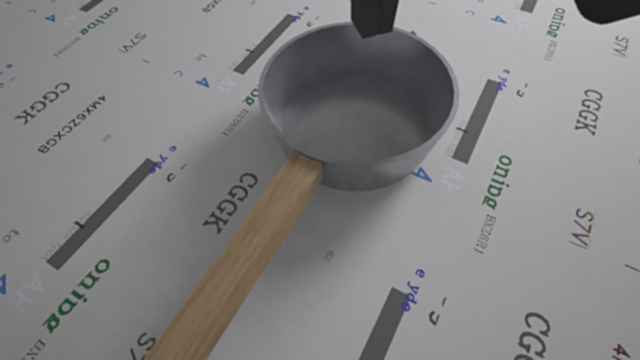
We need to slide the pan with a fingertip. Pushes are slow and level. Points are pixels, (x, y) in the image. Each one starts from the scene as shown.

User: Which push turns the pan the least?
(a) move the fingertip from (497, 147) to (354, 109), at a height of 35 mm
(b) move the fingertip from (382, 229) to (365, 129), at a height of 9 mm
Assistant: (a)

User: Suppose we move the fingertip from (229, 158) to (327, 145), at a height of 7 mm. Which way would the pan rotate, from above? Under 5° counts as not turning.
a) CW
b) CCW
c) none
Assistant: b

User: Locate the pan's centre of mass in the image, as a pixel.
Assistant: (348, 121)
